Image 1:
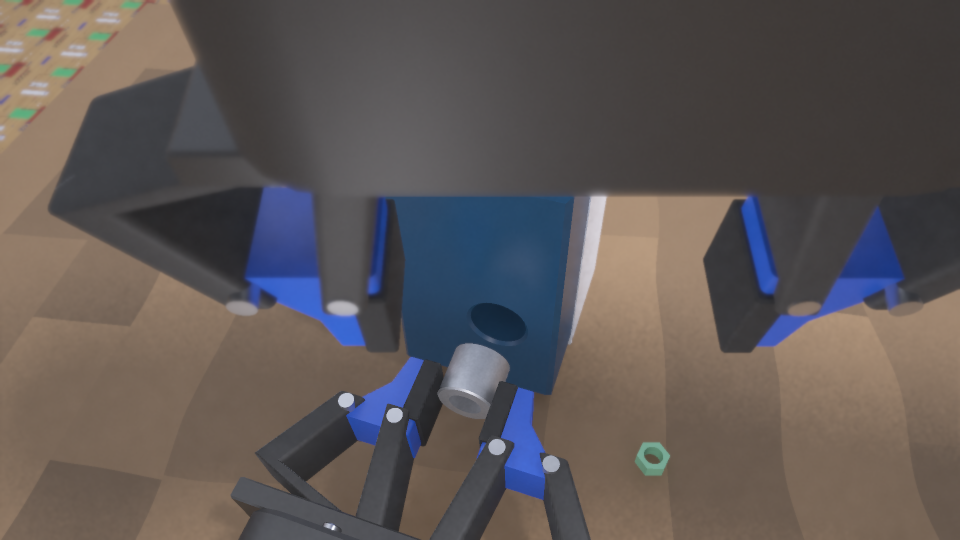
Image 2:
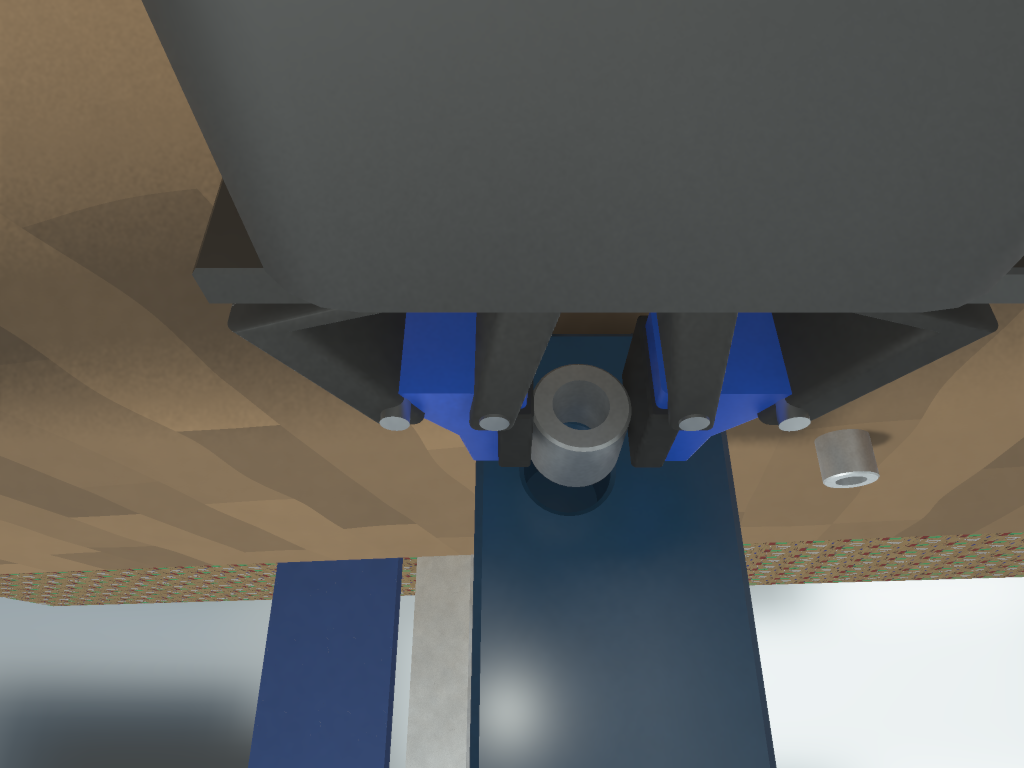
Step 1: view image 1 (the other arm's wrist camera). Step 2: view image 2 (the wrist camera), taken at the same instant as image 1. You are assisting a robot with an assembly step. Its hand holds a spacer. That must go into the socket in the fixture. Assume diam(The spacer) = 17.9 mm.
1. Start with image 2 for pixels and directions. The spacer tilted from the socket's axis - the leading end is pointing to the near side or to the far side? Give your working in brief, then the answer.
Leading end at (573, 444)
10 mm back along its center line: (578, 420)
If it were straight, that would be at (578, 425)
The difference has a component of 4.8 px to the far side
At about 5.01 px/mm, that's 4.8 / 5.01 = 1.0 mm
Its rear end leans asin(1.0 / 10) = 6° that way, so its leading end points to the near side
Answer: near side

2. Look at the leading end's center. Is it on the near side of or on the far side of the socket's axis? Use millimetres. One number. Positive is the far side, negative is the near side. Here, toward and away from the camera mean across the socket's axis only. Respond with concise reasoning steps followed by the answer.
Image 2: leading end at (573, 444), socket at (567, 468)
Image 1: leading end at (482, 360), socket at (497, 324)
Let g be the gap along the axis, d the offset away from image 2's camera, and s the offset to the right in image 2
s ≈ 0.0 mm
In image 2 it looks 4.8 mm out along the axis: 0.33 g + 0.94 d = 4.8
In image 1 it looks 11.8 mm out along the axis: 0.81 g + 0.59 d - 0.02 s = 11.8
Solving: g = 14.6 mm, d = 0.0 mm
Answer: 0.0

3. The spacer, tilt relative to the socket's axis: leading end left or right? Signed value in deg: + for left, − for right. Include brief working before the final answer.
Leading end at (573, 444)
10 mm back along its center line: (578, 420)
If it were straight, that would be at (578, 425)
The difference has a component of 1.3 px left
At about 5.49 px/mm, that's 1.3 / 5.49 = 0.2 mm
Its rear end leans asin(0.2 / 10) = 1° that way, so its leading end points right
Answer: -1

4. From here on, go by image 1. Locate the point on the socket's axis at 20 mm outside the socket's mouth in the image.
(476, 374)

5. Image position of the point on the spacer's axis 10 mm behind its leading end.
(471, 387)

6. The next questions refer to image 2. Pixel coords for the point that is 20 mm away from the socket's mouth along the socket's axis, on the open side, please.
(575, 434)

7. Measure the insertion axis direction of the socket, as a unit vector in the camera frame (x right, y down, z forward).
[0.01, 0.43, 0.90]

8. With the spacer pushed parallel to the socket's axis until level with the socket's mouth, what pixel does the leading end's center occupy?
(567, 468)

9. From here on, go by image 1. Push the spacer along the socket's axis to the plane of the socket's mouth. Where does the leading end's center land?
(497, 324)
